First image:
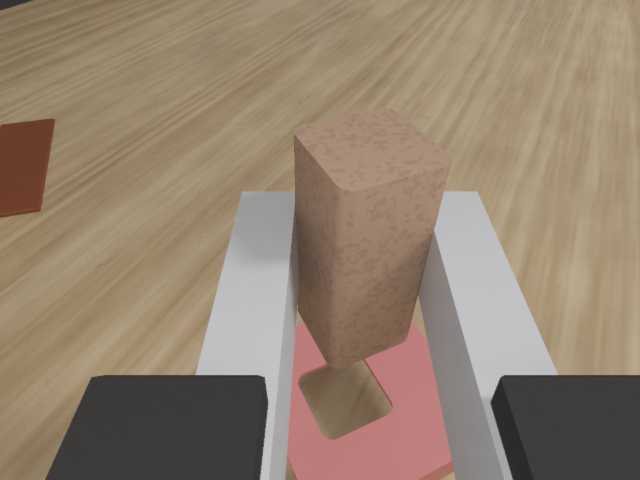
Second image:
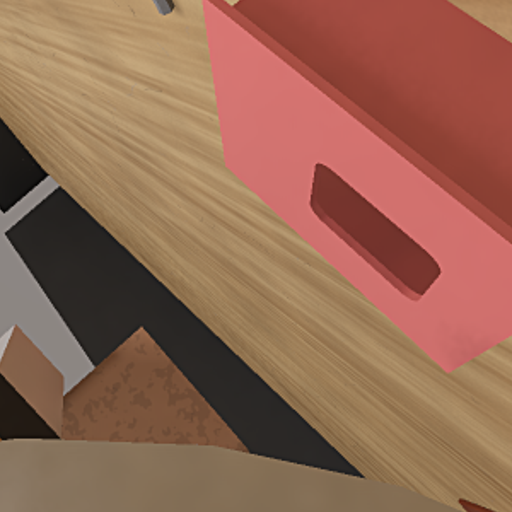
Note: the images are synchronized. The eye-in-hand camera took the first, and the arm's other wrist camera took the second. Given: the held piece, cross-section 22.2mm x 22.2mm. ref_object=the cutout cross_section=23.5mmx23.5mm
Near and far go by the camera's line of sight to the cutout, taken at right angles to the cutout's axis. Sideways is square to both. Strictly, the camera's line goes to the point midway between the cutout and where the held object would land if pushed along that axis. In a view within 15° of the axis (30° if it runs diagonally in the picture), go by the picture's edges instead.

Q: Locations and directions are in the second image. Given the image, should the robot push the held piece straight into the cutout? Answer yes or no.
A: Yes. It's lined up and straight, so push it straight in.

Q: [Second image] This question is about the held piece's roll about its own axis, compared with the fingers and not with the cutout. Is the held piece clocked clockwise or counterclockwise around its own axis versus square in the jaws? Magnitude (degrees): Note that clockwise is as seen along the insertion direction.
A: Counterclockwise, 26°

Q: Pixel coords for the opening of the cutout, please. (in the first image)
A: [344, 393]

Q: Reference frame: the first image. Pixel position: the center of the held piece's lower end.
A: [351, 321]

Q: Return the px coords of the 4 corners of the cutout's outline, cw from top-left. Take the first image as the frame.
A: [294, 377], [359, 350], [396, 410], [326, 443]

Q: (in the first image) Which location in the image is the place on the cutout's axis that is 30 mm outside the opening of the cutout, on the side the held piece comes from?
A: [350, 335]

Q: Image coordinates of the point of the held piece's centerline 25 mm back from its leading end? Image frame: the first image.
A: [358, 251]

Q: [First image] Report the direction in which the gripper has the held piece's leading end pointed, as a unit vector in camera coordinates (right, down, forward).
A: [-0.03, 0.73, 0.69]

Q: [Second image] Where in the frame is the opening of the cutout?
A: [367, 234]

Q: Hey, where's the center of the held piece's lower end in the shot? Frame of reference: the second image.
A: [197, 391]

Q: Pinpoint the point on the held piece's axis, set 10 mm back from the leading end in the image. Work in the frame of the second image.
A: [148, 435]

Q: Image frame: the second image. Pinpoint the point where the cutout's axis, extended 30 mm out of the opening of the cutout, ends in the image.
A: [227, 361]

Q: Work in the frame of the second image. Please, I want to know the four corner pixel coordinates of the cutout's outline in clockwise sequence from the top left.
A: [316, 156], [445, 267], [414, 305], [308, 209]

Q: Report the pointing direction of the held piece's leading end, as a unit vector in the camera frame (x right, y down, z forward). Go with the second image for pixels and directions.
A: [0.76, -0.65, 0.07]

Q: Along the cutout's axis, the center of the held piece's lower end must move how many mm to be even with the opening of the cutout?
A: 36.6 mm

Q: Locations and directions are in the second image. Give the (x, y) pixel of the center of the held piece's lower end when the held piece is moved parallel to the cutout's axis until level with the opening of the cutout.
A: [369, 235]

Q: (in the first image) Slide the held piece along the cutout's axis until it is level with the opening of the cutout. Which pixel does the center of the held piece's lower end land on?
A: [343, 394]
